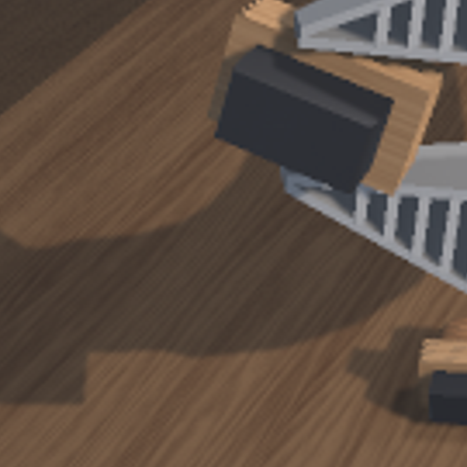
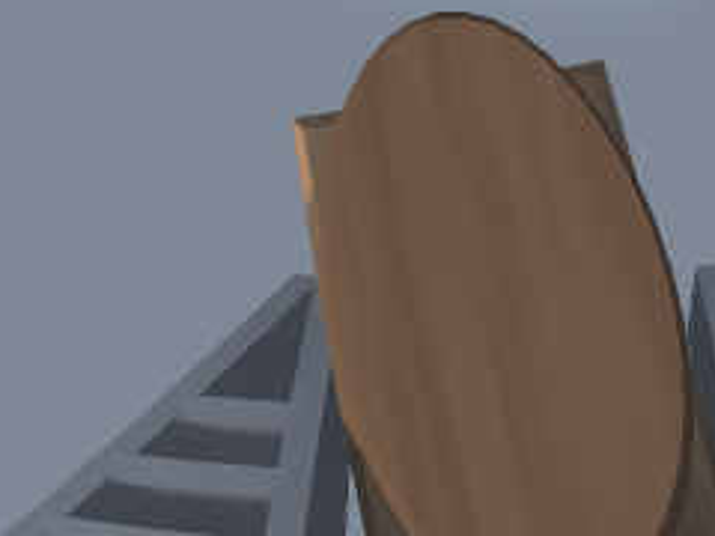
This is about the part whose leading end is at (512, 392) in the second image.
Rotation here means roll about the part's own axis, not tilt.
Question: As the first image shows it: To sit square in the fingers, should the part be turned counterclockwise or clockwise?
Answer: counterclockwise

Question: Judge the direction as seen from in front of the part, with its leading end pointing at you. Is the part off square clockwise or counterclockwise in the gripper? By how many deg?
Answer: 11 deg clockwise
